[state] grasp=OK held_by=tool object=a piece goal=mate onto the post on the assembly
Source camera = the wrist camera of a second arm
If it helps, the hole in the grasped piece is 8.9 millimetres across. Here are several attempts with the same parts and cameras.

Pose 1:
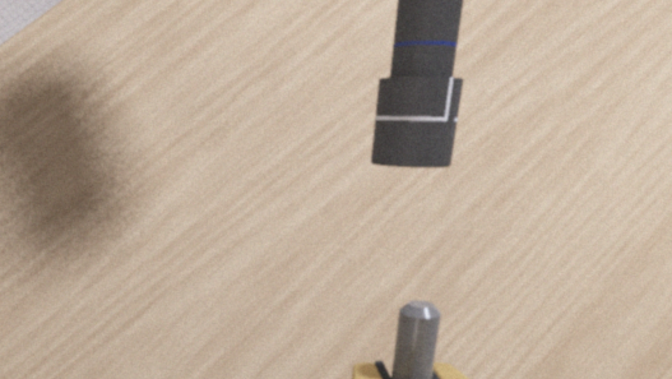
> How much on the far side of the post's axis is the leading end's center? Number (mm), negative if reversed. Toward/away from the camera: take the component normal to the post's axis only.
+4.0
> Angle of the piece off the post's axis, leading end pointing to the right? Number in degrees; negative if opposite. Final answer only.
0
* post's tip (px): [421, 304]

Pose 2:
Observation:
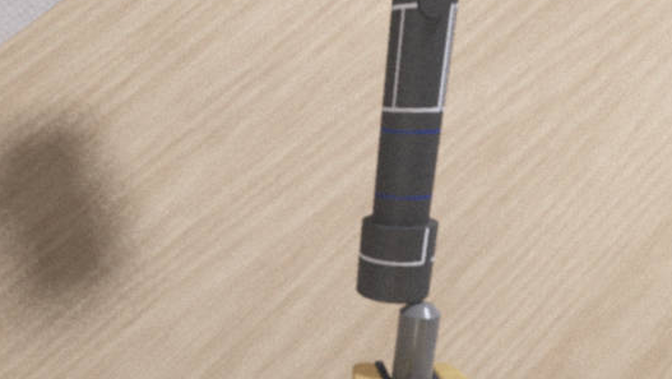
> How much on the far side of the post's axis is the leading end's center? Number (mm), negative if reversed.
+3.7
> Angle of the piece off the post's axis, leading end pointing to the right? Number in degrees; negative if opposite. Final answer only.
0
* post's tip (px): [421, 304]

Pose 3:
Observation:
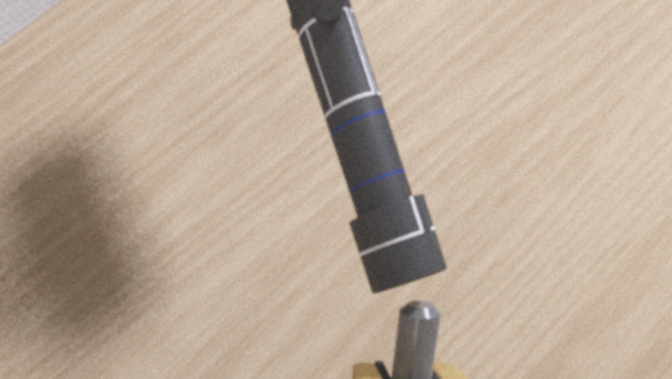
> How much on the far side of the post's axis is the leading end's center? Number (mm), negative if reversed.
-2.0
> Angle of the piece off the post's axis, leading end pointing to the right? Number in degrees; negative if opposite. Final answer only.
+24
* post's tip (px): [421, 304]

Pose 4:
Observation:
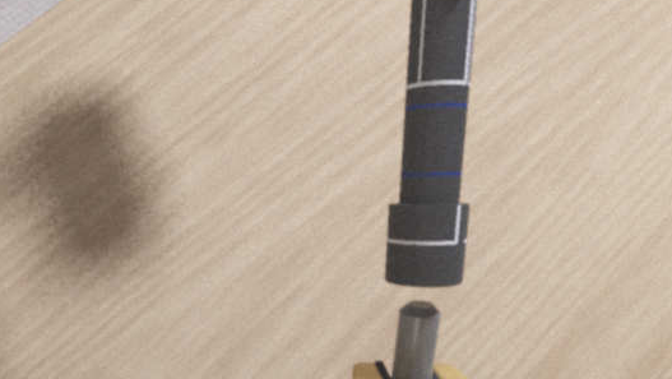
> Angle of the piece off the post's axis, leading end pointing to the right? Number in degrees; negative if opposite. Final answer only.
+3
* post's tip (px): [421, 304]
